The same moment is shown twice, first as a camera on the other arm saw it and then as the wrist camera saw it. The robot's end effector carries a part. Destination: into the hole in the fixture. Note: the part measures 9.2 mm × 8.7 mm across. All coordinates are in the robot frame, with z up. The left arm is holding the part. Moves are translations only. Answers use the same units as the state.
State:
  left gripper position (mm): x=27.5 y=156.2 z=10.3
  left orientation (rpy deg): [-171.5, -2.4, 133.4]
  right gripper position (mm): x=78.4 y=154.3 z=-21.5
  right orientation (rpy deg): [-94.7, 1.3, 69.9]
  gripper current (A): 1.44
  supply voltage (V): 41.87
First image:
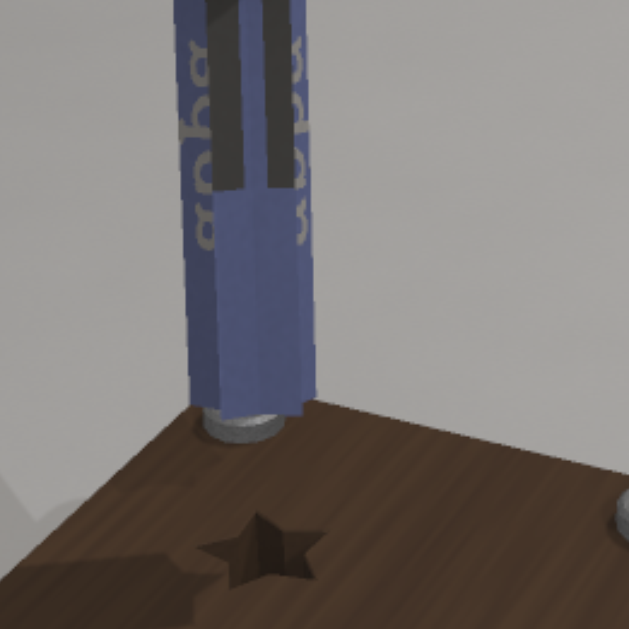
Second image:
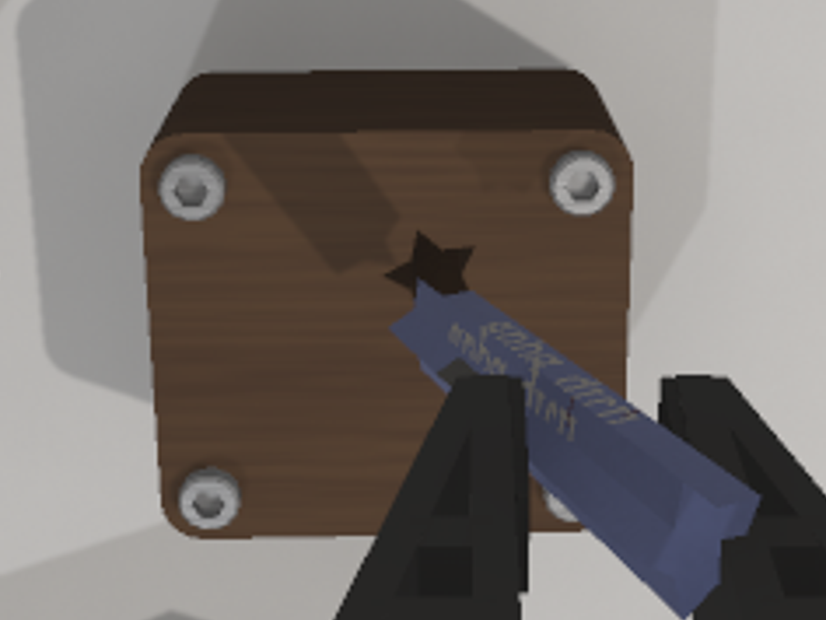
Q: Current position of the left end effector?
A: x=27.5 y=156.2 z=10.3
